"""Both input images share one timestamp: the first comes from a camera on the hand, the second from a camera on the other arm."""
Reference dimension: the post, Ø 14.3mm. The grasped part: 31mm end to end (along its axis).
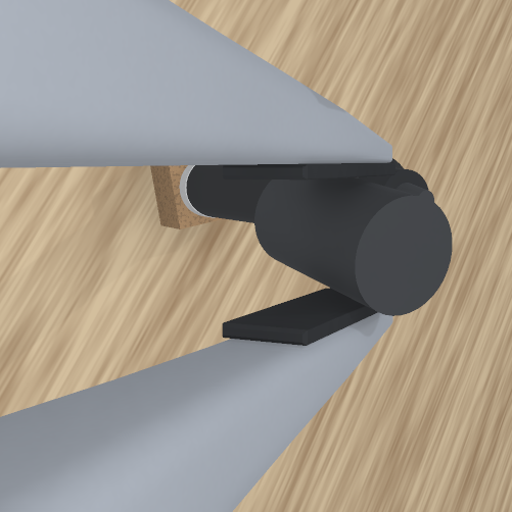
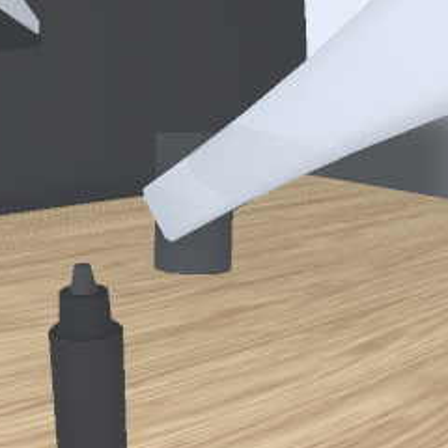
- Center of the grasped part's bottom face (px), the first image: x=300, y=214
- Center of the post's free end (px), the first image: x=426, y=200
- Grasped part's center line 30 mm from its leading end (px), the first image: x=400, y=253
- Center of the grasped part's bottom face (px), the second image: x=192, y=268
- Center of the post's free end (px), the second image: x=82, y=265
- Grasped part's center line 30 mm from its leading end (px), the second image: x=195, y=140
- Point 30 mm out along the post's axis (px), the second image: x=75, y=148
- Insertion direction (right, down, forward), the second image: [0.06, 0.98, 0.21]
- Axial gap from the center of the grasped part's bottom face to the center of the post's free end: 2 mm
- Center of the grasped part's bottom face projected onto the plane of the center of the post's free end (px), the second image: x=192, y=278
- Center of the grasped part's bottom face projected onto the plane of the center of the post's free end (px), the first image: x=294, y=213
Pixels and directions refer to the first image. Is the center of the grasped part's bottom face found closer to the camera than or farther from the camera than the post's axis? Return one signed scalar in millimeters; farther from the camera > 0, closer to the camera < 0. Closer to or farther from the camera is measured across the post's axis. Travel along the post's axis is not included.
-30
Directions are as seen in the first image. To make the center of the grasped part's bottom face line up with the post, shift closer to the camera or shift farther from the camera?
Farther
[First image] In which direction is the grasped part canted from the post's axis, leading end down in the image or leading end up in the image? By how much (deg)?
Up, 8°
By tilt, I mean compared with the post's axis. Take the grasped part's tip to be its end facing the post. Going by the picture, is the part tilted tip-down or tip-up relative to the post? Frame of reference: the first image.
tip-up
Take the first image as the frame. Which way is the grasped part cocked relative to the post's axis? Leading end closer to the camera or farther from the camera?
Closer
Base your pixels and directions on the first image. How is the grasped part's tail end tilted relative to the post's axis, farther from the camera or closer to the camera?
Farther
